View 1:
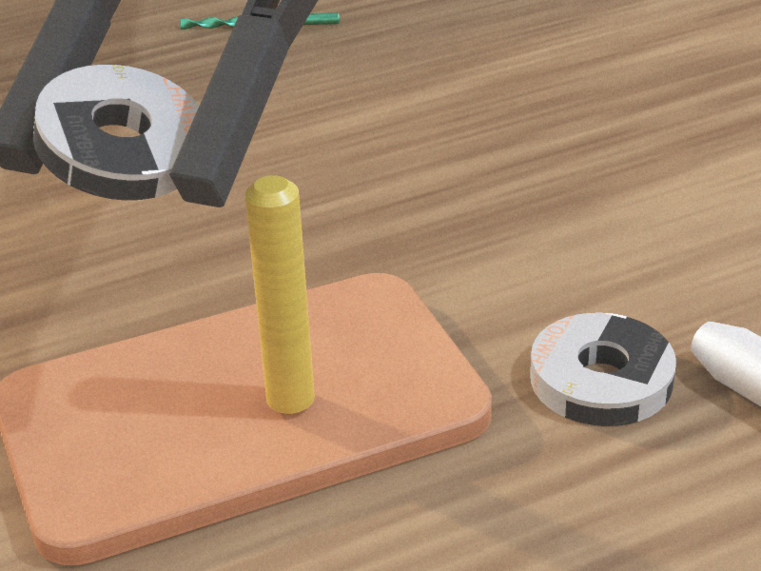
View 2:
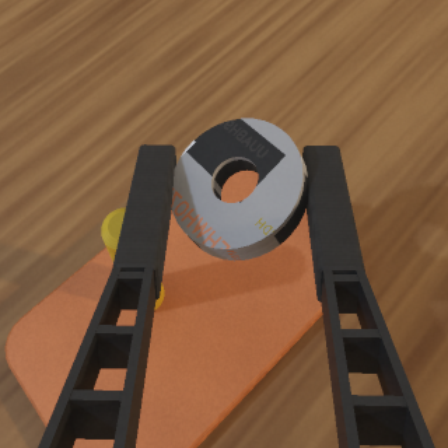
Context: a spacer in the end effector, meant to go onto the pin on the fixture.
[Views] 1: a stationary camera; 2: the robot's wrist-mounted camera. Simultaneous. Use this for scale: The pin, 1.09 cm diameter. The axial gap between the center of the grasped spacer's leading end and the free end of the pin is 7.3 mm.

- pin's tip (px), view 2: (121, 225)
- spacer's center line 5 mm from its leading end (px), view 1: (120, 125)
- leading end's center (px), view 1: (118, 144)
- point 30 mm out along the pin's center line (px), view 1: (258, 49)
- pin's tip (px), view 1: (271, 184)
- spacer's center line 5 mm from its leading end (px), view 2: (237, 183)
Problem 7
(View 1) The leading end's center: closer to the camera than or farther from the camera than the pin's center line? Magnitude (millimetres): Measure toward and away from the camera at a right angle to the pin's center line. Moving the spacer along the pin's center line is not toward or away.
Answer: farther, 10 mm
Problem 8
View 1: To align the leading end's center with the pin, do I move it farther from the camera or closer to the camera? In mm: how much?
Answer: closer, 10 mm
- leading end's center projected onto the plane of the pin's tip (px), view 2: (243, 204)
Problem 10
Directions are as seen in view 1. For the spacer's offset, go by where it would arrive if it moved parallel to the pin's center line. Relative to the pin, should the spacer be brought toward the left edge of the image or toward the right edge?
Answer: It should be brought toward the right edge.
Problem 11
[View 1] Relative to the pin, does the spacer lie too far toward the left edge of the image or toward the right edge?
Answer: It lies too far toward the left edge.
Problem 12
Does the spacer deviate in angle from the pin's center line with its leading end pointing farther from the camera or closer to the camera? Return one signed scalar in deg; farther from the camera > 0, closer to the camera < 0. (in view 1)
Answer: 11
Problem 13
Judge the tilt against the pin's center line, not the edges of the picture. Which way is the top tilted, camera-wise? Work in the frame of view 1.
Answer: Toward the camera.
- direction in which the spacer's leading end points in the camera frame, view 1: [-0.24, 0.69, 0.68]
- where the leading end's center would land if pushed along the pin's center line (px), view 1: (123, 175)
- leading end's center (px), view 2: (243, 192)
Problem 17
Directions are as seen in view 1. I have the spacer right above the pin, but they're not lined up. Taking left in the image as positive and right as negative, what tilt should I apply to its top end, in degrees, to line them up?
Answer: 14°
